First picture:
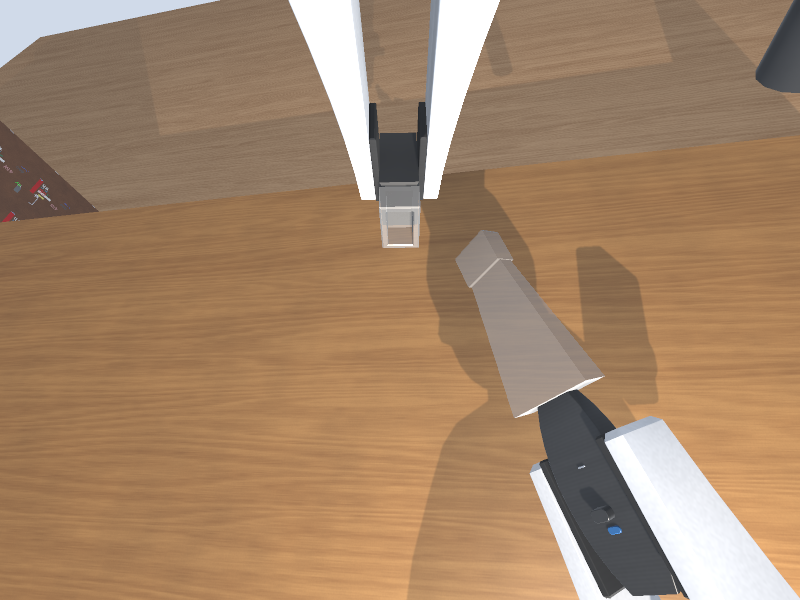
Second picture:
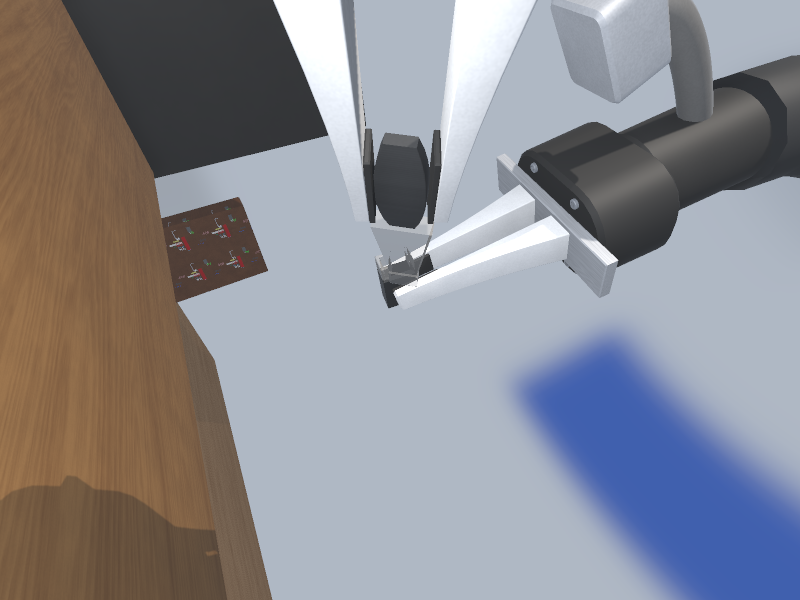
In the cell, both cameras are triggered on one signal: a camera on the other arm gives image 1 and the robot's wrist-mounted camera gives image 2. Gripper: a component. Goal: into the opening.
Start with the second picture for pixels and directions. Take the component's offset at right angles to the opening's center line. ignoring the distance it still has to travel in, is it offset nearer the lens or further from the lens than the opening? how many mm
nearer the lens, 19.8 mm

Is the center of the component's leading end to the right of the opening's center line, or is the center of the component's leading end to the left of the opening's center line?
right

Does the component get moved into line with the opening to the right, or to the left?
left

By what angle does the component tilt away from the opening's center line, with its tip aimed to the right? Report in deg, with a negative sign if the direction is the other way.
-3

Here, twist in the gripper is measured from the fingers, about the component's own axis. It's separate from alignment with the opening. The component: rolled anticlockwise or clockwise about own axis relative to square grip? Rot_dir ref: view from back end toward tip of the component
clockwise

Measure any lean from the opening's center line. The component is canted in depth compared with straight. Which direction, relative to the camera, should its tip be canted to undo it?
Toward the camera

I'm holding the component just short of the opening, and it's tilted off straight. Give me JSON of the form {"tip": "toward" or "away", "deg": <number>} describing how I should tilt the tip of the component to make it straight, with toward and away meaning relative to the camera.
{"tip": "toward", "deg": 17}

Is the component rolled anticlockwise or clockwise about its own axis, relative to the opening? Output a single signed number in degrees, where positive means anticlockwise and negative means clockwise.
-30
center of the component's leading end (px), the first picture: (475, 245)
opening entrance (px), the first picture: (400, 229)
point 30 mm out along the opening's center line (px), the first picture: (402, 330)
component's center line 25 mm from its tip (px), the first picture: (518, 325)
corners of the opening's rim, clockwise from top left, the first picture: (386, 213), (413, 212), (412, 244), (388, 245)
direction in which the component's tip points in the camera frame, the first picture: [-0.33, -0.83, 0.45]
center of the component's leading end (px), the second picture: (404, 279)
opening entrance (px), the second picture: (393, 257)
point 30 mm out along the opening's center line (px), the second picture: (385, 206)
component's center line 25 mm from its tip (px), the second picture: (403, 250)
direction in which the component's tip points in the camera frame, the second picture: [0.01, 0.39, 0.92]
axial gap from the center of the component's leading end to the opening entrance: 5.0 mm
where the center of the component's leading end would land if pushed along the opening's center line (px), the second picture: (405, 286)
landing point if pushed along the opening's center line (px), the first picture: (473, 231)
